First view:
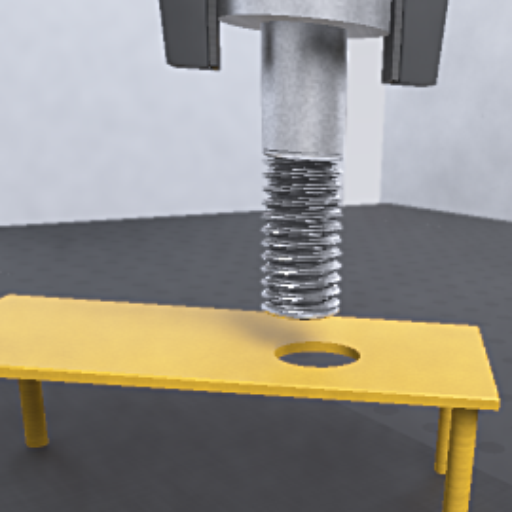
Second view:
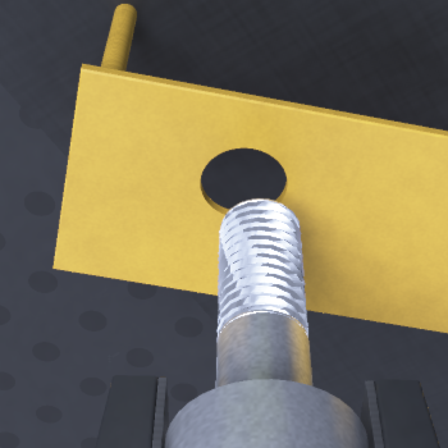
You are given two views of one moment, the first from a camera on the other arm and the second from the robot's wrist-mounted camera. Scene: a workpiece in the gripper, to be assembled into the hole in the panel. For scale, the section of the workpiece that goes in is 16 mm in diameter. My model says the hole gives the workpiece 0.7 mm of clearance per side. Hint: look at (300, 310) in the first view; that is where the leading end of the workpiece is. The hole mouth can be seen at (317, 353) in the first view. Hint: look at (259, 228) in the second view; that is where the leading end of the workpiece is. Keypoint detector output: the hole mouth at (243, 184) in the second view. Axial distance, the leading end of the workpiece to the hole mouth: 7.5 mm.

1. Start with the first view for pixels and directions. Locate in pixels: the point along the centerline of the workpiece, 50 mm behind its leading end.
(304, 40)
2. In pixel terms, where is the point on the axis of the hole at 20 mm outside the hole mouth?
(319, 254)
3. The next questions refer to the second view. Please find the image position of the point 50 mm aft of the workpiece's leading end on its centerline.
(265, 437)
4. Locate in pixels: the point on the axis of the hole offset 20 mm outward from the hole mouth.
(244, 249)
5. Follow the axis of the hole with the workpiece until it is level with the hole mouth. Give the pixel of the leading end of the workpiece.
(259, 204)
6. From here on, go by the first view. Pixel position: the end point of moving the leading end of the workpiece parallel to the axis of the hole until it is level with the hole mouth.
(300, 346)
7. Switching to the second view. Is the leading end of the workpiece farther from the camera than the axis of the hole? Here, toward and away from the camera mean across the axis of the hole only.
Yes
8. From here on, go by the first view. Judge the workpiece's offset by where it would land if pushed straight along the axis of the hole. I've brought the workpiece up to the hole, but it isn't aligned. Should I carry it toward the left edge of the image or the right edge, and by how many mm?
The right edge, 4 mm
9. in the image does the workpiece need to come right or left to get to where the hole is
right
